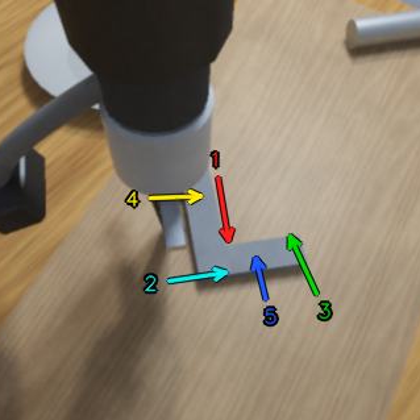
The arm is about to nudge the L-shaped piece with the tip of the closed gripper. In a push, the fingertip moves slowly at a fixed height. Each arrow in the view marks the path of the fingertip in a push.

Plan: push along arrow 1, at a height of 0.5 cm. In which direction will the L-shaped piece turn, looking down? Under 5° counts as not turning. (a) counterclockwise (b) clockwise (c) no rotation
c
